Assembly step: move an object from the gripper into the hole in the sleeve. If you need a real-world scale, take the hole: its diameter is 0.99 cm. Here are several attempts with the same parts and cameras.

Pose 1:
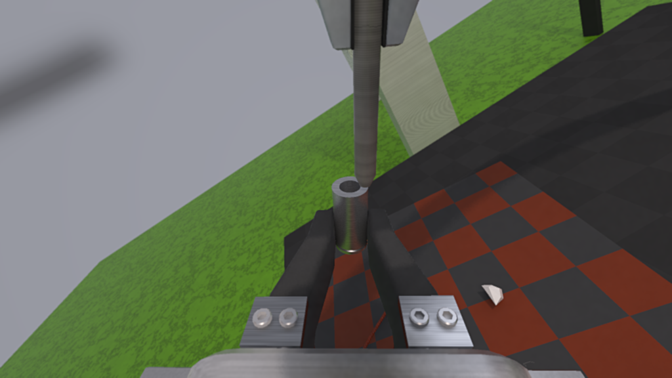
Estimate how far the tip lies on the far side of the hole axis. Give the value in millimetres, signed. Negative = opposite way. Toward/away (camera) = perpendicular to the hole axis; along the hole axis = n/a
-6.9

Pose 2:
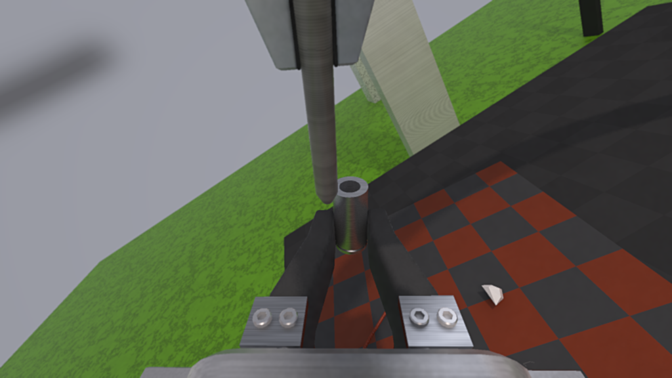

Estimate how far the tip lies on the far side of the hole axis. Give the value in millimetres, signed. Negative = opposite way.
-15.0

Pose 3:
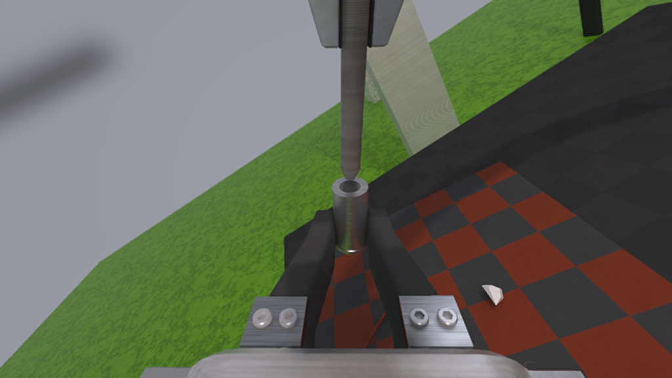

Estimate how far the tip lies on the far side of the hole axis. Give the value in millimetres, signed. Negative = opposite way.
-0.3
